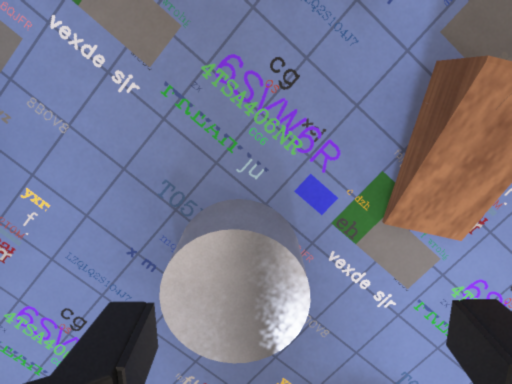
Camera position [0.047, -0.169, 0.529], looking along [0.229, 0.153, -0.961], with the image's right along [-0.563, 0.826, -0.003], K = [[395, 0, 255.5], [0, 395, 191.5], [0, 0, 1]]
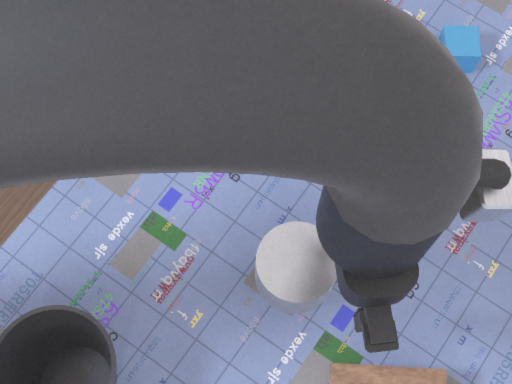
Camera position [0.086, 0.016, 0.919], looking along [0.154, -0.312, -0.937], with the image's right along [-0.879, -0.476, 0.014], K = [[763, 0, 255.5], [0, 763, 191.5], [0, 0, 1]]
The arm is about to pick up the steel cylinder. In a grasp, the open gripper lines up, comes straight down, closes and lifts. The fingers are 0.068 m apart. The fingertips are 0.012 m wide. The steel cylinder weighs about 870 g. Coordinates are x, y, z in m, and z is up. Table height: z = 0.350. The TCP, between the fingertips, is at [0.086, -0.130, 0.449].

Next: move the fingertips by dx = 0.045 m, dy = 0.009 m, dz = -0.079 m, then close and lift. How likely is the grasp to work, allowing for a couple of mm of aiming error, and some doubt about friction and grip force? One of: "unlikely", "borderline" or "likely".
borderline

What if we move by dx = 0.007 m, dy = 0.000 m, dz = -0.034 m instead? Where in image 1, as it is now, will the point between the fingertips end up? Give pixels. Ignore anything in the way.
[278, 275]

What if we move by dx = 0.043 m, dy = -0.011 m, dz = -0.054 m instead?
[197, 305]
